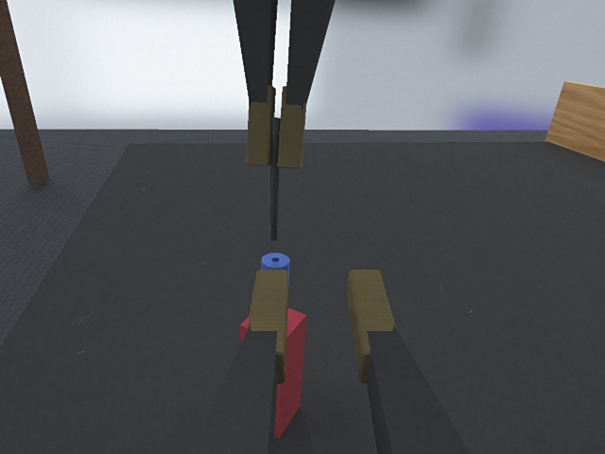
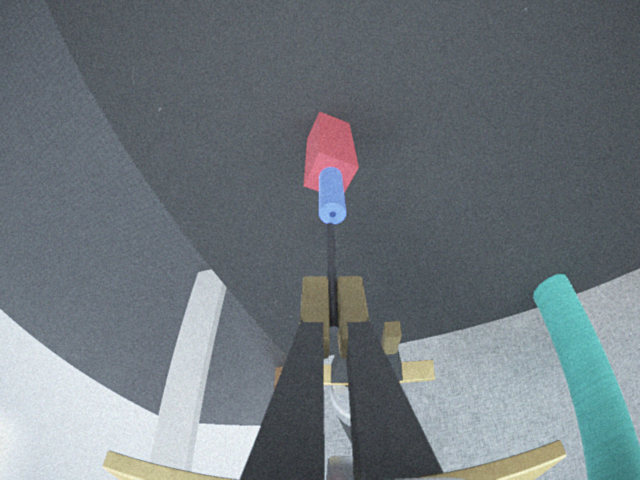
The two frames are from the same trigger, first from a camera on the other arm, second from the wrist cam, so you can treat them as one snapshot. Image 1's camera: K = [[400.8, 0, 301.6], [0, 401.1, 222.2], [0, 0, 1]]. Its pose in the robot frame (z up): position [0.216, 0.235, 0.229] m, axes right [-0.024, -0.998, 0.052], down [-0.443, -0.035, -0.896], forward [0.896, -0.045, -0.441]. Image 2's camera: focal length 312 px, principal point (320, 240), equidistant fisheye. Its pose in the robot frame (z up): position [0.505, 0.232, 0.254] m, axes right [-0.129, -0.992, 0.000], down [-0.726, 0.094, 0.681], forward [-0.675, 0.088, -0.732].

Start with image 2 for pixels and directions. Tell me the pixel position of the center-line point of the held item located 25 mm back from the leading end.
(331, 260)
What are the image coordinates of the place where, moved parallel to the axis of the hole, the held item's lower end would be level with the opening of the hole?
(329, 212)
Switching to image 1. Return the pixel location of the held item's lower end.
(273, 239)
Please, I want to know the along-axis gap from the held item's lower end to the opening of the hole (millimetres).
11
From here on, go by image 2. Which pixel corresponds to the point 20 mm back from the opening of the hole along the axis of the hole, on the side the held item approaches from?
(333, 238)
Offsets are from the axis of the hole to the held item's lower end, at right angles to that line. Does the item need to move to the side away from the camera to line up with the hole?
Yes
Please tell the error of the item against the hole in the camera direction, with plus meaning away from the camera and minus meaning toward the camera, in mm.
-2 mm
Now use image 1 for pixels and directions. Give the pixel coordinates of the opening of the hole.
(275, 259)
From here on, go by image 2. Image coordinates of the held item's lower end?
(330, 225)
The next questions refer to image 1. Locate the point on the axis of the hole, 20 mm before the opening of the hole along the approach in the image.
(276, 225)
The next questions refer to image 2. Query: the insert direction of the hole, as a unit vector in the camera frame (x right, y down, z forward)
[0.00, -0.68, 0.73]
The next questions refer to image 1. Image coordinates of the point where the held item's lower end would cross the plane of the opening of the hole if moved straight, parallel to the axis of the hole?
(272, 257)
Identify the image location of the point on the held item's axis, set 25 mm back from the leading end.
(274, 194)
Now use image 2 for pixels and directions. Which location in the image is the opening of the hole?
(332, 214)
